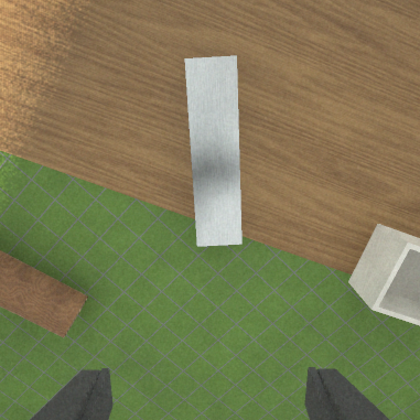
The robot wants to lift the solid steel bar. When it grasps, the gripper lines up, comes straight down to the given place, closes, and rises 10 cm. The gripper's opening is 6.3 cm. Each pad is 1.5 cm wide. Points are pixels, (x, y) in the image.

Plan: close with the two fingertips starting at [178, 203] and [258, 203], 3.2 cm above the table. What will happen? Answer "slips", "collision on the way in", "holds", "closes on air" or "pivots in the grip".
closes on air
